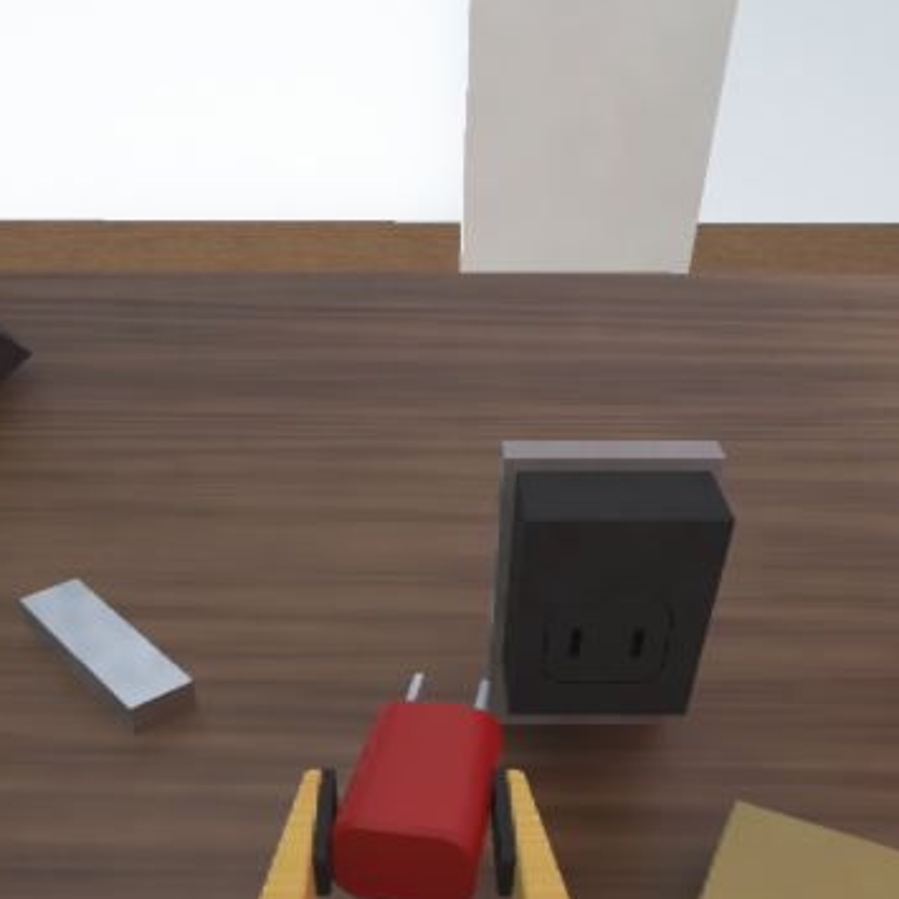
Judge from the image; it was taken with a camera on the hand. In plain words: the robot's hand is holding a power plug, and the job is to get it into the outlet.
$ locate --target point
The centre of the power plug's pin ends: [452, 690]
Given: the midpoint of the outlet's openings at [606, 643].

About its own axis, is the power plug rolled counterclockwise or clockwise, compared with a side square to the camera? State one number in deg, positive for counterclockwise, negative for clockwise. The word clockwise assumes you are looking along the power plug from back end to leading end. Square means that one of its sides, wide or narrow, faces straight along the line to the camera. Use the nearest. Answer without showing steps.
12

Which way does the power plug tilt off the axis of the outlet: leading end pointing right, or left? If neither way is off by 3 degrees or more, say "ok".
right

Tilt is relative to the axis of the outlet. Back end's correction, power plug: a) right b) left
a

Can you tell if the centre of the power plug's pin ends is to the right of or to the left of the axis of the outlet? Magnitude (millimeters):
left, 31 mm

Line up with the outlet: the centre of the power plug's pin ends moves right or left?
right

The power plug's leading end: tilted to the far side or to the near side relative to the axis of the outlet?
far side

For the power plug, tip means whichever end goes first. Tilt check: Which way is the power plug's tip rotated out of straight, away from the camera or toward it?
The tip is rotated 8° away from the camera.

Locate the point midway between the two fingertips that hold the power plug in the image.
[414, 785]

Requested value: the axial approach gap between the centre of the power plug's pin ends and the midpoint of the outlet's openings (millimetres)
15 mm

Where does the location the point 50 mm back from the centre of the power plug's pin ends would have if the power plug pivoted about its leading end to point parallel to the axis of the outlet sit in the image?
[461, 888]

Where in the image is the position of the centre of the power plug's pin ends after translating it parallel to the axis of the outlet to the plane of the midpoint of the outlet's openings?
[449, 645]
